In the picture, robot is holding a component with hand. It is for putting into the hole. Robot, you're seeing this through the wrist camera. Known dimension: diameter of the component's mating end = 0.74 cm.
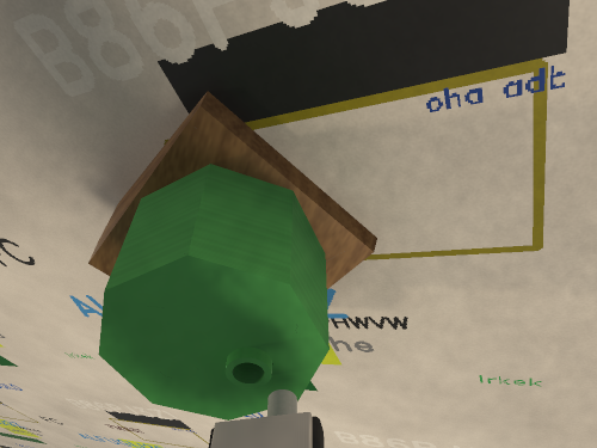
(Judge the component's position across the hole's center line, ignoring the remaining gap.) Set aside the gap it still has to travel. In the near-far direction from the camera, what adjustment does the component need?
Move it nearer the camera.
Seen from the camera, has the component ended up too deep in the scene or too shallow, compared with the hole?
Too deep
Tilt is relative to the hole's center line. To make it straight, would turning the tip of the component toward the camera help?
Yes
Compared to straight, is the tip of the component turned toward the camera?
No
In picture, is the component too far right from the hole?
Yes
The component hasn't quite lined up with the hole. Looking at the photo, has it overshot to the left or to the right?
It has overshot to the right.
